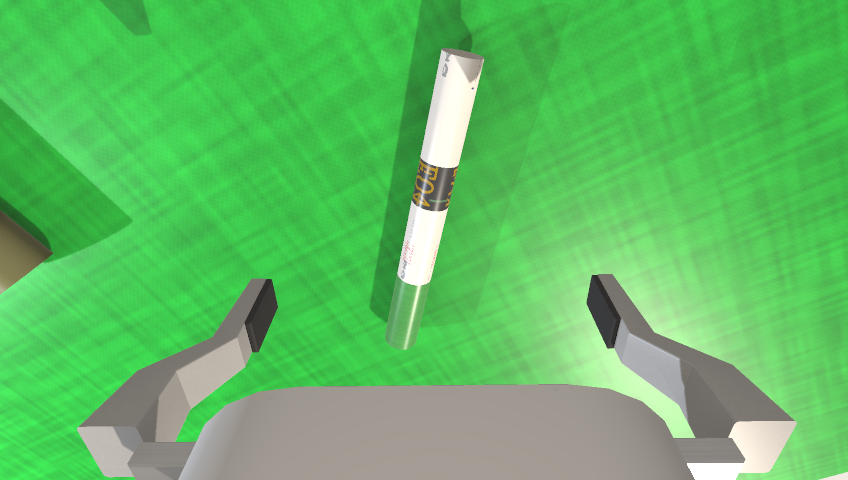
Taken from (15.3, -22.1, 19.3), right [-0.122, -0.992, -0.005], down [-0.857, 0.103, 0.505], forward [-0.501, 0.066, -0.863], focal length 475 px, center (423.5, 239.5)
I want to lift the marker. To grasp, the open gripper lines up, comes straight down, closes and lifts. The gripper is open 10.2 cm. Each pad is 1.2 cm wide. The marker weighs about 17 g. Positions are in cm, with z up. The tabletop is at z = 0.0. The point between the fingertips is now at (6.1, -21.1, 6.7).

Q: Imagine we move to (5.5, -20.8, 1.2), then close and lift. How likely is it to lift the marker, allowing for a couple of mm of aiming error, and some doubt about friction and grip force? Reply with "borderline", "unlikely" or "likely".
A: unlikely

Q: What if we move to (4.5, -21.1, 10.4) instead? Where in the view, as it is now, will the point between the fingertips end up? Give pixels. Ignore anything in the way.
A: (439, 416)

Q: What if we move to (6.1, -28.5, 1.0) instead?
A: (603, 192)

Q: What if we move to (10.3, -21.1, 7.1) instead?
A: (414, 178)

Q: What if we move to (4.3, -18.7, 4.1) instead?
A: (375, 294)

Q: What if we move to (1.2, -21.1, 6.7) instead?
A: (446, 395)
